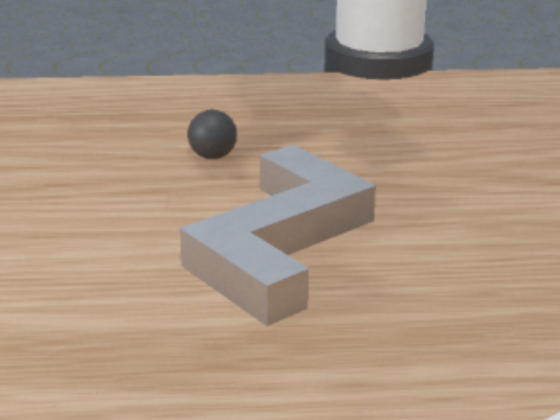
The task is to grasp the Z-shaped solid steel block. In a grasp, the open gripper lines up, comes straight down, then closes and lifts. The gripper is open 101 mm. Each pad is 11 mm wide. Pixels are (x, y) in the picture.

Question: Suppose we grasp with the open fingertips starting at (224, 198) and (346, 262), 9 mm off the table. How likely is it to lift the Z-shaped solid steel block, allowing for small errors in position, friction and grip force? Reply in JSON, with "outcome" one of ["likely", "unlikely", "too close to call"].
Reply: {"outcome": "likely"}
